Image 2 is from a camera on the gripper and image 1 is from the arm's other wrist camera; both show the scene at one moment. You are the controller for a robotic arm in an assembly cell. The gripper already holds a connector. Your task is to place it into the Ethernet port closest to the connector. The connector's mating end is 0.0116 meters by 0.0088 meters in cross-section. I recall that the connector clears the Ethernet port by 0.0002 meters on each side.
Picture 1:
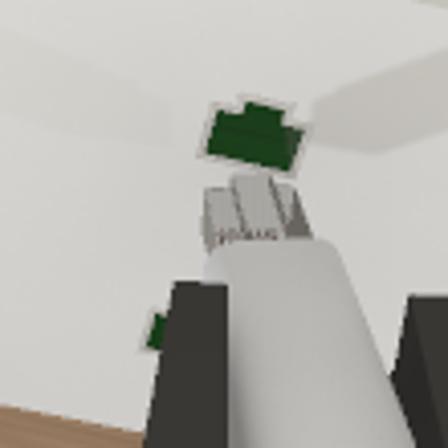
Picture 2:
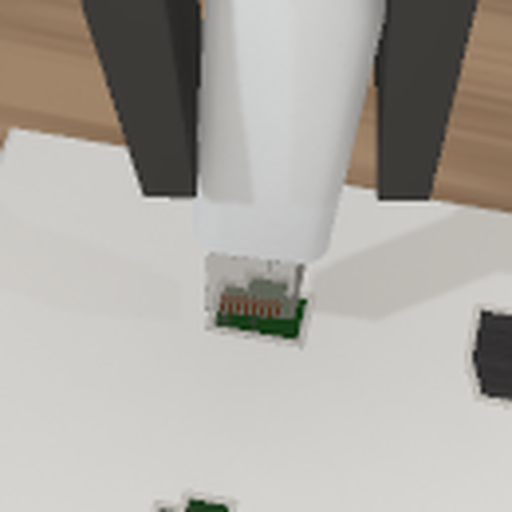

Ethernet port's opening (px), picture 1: (254, 141)
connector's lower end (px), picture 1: (247, 207)
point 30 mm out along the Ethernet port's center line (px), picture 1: (260, 282)
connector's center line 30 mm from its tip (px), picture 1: (296, 374)
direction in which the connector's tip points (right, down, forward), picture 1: [-0.12, -0.52, 0.85]
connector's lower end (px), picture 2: (250, 295)
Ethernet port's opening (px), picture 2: (260, 312)
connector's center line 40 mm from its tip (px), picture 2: (288, 30)
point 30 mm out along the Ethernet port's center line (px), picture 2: (246, 145)
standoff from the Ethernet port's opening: 9.3 mm
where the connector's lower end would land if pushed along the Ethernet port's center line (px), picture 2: (254, 338)
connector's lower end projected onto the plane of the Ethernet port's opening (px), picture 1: (246, 168)

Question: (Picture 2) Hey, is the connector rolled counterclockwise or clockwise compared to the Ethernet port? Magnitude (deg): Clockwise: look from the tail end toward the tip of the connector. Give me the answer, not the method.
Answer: counterclockwise, 11°

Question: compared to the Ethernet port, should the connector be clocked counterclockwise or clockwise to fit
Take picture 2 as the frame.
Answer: clockwise

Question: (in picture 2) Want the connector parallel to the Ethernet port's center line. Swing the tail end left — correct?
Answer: yes

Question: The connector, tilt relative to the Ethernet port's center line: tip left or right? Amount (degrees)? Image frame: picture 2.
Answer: left, 9°

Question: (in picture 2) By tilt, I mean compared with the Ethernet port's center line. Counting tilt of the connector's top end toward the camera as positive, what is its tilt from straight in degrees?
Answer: 2°

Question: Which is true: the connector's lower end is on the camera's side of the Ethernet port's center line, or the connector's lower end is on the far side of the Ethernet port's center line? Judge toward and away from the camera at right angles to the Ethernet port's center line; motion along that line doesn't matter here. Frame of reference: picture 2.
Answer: camera's side

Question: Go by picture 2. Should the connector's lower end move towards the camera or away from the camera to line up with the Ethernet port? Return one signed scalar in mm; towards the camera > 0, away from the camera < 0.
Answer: -4.2
